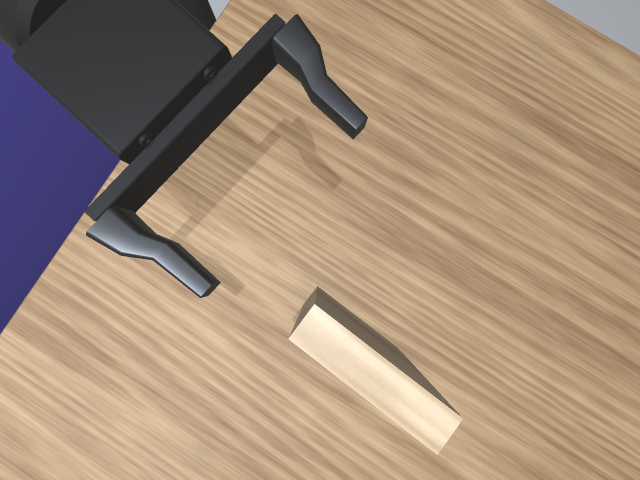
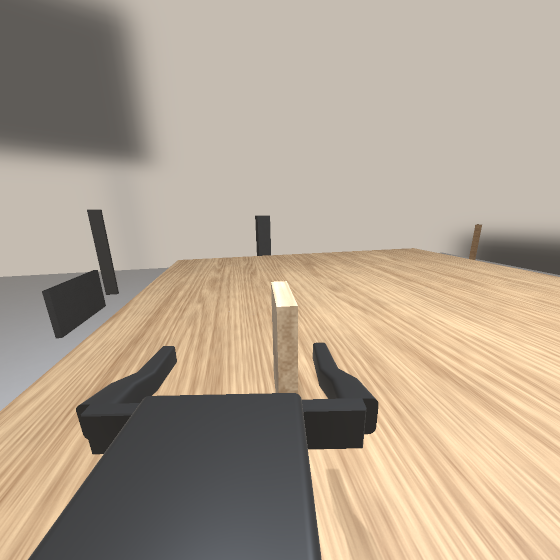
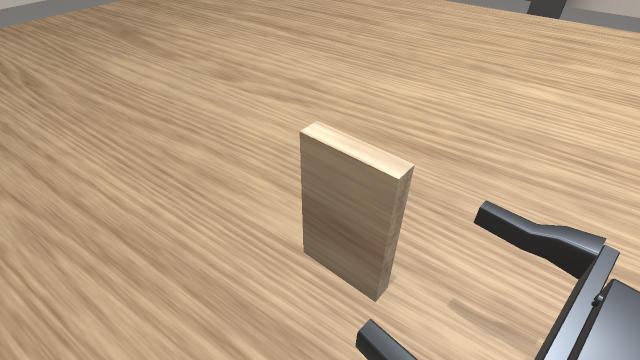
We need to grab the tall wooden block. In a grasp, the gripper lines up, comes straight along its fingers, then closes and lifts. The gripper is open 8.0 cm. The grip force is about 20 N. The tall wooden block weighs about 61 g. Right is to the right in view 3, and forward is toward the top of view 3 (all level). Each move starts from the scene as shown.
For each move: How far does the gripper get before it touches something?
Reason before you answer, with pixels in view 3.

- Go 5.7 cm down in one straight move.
Path of the gripper's tip: (430, 263) to (408, 330)
Height above the table: 9.0 cm to 3.3 cm
Nothing is in the way.
Answer: All the way

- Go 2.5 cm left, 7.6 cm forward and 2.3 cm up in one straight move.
Path of the gripper's tip: (430, 263) to (359, 121)
Height above the table: 9.0 cm to 11.3 cm
Nothing is in the way.
Answer: All the way
